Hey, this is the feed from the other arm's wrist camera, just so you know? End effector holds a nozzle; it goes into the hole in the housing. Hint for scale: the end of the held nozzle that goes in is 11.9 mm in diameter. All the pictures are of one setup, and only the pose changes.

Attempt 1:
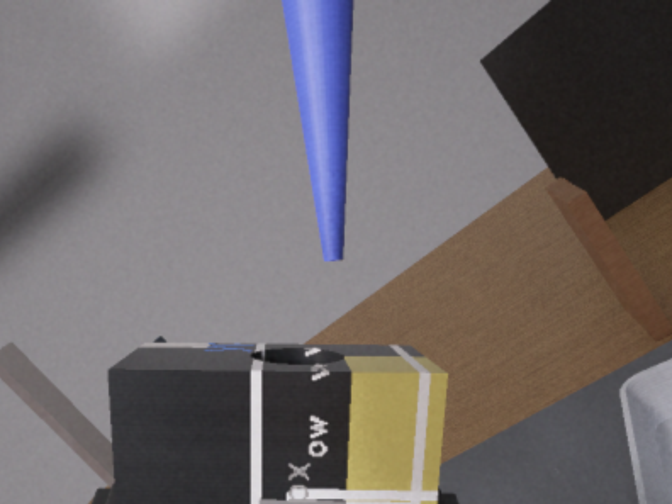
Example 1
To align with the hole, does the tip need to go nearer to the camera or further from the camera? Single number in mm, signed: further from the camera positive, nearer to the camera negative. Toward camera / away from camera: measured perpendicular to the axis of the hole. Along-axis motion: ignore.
12.0

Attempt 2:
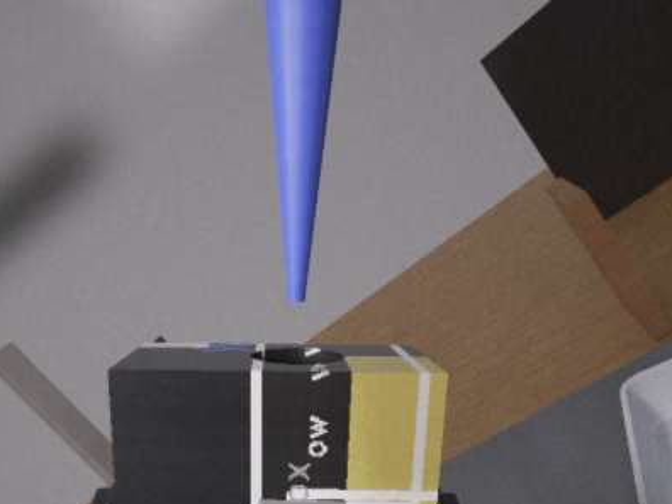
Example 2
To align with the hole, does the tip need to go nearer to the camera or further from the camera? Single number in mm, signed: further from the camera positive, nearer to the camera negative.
0.7

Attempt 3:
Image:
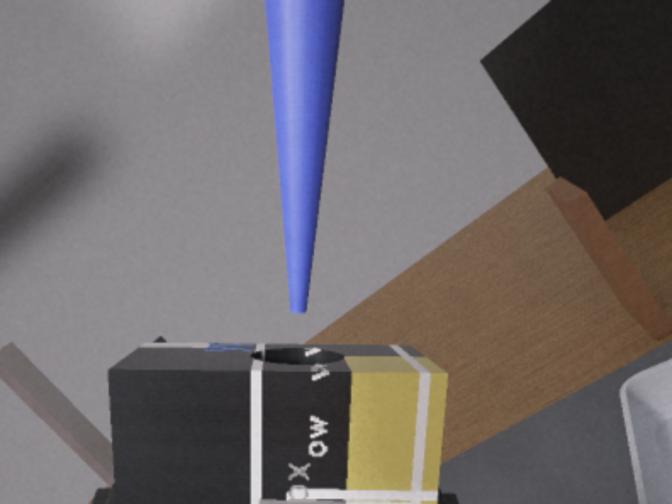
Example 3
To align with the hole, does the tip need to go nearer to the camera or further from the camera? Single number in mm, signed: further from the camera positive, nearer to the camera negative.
-3.2

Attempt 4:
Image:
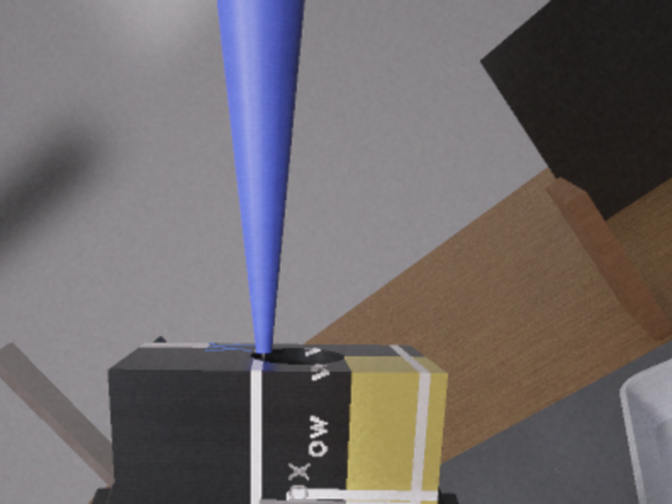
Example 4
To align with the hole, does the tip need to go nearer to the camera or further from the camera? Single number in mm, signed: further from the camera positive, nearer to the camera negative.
-2.2
